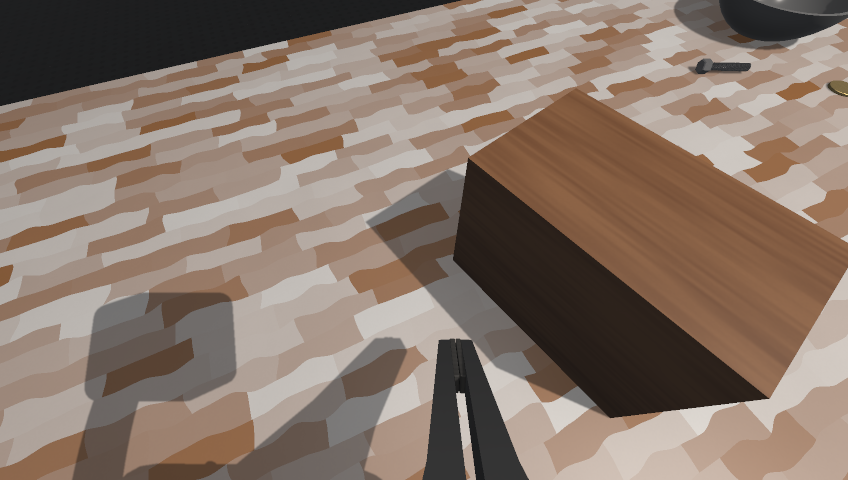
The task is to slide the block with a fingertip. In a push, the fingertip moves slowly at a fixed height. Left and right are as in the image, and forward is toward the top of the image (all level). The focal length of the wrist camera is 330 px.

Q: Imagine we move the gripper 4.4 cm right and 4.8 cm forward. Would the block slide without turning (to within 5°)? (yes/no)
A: no

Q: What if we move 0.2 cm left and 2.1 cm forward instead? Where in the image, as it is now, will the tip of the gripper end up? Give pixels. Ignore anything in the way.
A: [447, 288]

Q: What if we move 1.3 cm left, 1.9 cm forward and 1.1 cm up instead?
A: [418, 281]

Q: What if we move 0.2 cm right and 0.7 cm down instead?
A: [458, 350]

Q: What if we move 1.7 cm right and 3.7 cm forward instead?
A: [492, 252]

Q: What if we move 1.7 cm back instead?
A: [457, 400]

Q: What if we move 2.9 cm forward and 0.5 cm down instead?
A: [450, 277]

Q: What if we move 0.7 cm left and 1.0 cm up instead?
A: [434, 339]

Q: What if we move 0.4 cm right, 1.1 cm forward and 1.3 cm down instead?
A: [459, 326]
